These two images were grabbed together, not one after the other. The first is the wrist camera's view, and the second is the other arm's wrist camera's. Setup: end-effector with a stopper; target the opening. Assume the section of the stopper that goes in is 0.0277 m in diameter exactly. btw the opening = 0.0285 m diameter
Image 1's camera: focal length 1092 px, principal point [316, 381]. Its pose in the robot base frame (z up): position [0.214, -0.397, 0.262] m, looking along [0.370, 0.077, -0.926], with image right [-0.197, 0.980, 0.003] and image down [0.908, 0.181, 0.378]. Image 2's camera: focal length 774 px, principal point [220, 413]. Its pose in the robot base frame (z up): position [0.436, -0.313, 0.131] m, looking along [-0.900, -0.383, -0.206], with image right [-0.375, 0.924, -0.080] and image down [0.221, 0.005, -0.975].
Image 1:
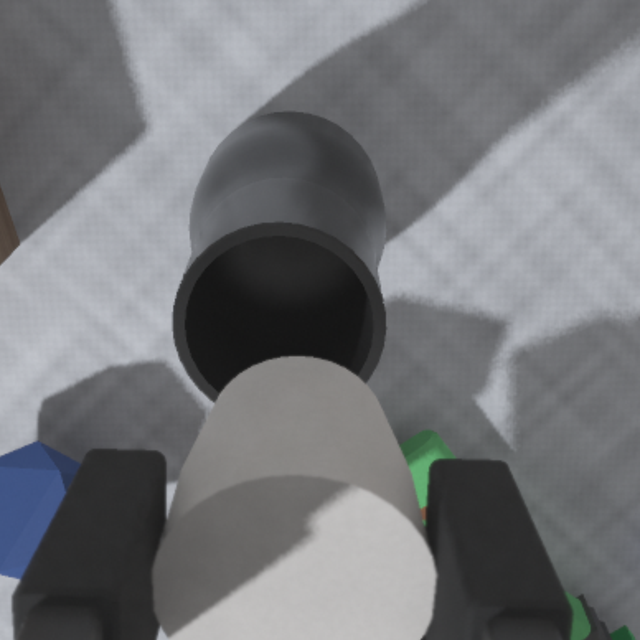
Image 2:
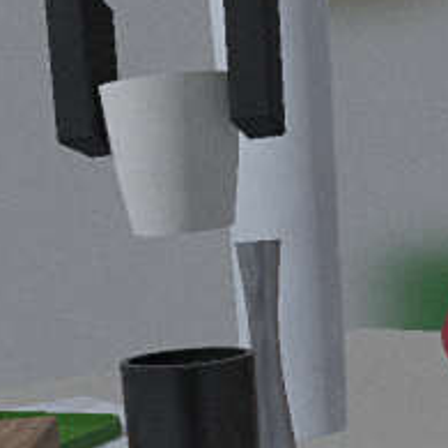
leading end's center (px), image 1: [297, 434]
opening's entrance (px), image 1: [279, 327]
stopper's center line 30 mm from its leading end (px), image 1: [294, 588]
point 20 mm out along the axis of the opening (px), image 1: [274, 377]
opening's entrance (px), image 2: [186, 356]
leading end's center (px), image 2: [184, 228]
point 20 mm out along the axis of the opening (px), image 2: [179, 271]
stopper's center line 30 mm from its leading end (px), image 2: [168, 84]
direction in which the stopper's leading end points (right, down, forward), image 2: [0.10, 0.94, 0.32]
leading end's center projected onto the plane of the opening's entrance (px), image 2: [195, 358]
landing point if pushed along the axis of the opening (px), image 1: [300, 353]

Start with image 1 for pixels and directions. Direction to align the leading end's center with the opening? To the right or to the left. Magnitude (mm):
left, 3.4 mm

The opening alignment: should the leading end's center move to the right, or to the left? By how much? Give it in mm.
left, 3.4 mm

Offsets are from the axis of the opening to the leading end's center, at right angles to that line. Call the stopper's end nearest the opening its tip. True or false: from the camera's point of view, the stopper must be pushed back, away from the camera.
False

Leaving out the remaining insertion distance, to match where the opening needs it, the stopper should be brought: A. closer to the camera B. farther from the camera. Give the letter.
A

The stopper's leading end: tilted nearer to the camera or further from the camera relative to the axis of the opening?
nearer
